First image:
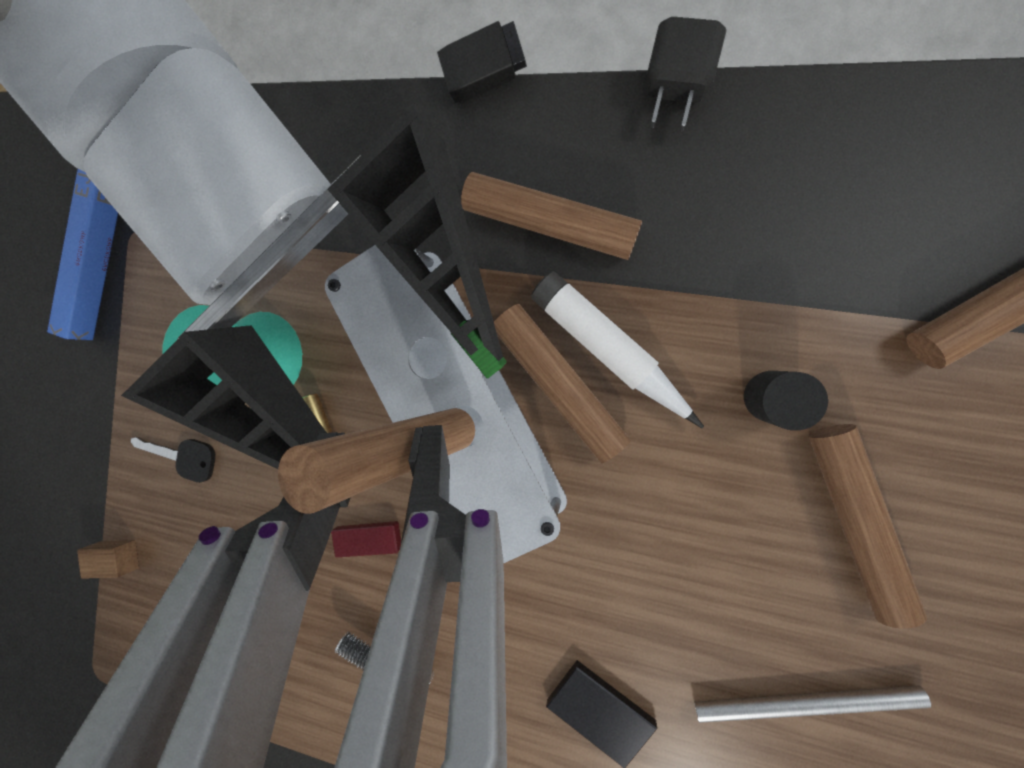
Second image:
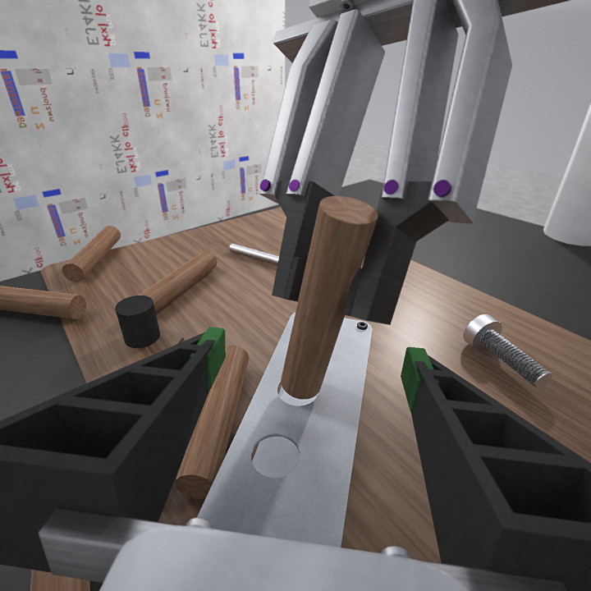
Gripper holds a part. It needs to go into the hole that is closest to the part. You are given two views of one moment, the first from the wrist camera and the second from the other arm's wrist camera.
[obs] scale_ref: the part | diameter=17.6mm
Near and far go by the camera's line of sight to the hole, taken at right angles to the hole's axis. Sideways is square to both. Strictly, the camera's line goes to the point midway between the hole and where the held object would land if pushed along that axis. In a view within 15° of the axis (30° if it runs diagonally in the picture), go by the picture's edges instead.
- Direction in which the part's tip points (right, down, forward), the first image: [0.38, -0.07, 0.92]
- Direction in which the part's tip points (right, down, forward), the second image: [-0.15, 0.77, 0.62]

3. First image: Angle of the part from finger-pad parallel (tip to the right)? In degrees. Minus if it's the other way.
21
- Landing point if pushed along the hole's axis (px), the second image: [300, 390]
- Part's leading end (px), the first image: [456, 429]
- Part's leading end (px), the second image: [300, 382]
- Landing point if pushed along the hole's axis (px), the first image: [460, 427]
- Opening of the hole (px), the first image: [462, 426]

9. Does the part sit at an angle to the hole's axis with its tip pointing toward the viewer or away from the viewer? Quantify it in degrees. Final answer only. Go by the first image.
10° toward

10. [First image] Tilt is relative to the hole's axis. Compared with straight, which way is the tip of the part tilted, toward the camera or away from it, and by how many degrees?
Toward the camera, 10°
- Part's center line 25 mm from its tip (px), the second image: [312, 342]
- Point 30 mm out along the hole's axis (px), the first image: [439, 437]
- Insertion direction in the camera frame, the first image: [0.20, -0.05, 0.98]
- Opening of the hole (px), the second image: [297, 389]
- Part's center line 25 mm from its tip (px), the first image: [424, 439]

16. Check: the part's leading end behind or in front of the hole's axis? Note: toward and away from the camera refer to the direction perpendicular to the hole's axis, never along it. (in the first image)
Behind

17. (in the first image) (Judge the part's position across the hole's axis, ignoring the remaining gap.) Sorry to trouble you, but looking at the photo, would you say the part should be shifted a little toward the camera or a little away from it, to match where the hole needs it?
toward

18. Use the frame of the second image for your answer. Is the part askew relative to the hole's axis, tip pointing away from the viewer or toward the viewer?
Away

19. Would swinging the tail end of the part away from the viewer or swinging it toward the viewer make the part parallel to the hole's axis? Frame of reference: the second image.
Away
